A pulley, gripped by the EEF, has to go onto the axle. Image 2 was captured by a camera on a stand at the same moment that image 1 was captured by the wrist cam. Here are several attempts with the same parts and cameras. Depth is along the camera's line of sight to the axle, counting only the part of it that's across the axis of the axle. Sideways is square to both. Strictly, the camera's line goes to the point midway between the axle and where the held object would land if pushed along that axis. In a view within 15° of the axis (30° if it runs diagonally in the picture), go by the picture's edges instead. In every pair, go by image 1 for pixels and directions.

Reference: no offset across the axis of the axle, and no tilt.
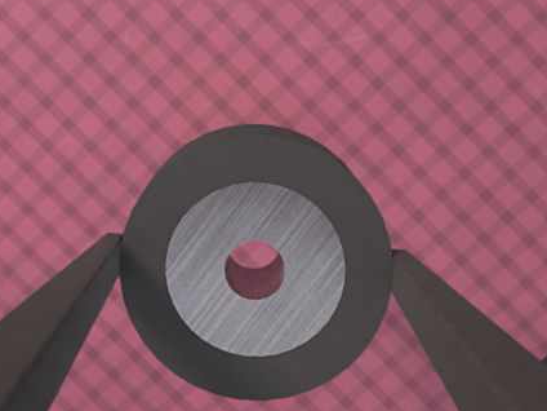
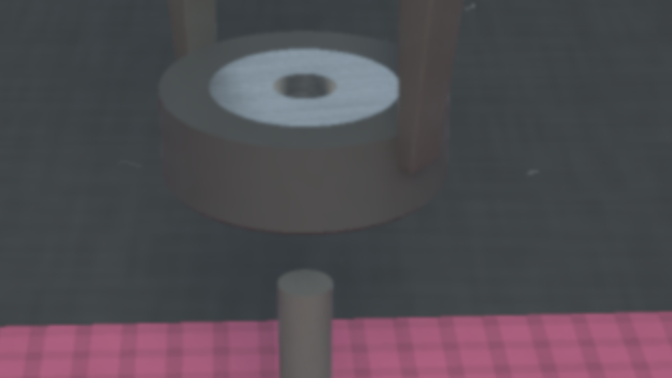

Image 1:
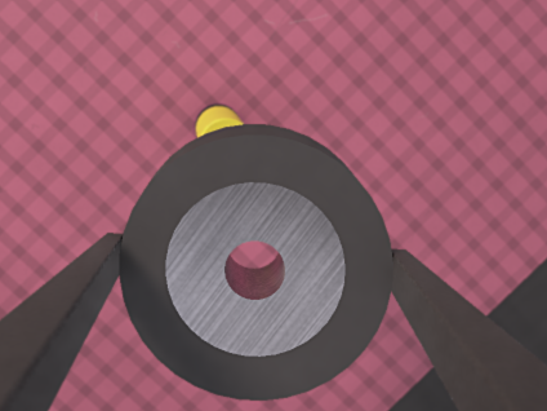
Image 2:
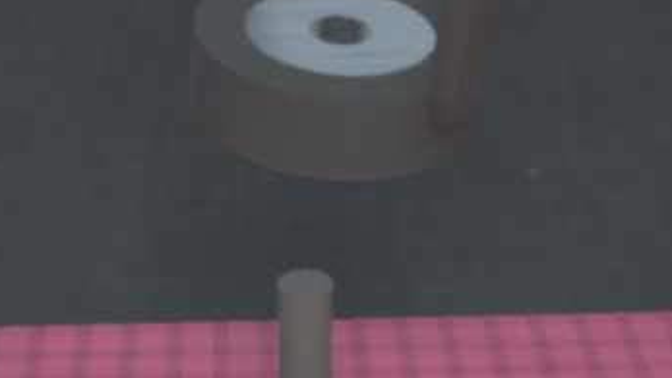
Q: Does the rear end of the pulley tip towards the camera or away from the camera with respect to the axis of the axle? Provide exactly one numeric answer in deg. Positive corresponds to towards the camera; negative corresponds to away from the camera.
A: +3
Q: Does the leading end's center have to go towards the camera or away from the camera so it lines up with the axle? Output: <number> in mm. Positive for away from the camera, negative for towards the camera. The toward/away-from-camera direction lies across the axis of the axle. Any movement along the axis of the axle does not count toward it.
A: -6.4
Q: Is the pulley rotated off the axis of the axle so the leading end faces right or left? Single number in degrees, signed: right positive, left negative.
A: +5
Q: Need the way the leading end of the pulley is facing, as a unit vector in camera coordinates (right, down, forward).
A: [0.04, -0.10, 0.99]
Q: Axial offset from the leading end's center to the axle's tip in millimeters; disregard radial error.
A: 30.5 mm

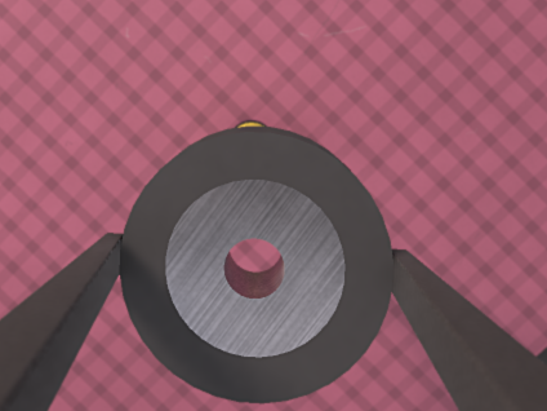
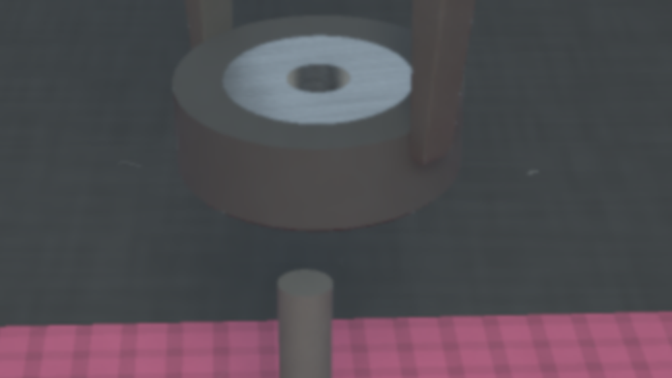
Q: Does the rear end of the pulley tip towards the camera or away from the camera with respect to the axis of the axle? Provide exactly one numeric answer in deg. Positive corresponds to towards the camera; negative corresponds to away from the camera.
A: +4
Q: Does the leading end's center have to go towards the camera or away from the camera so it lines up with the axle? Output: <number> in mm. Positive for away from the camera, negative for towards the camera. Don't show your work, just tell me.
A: -3.4
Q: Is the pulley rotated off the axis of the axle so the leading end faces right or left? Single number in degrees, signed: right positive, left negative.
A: +2
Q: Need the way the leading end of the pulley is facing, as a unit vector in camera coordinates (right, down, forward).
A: [0.07, -0.04, 1.00]
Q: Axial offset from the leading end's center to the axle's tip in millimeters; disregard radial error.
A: 23.0 mm
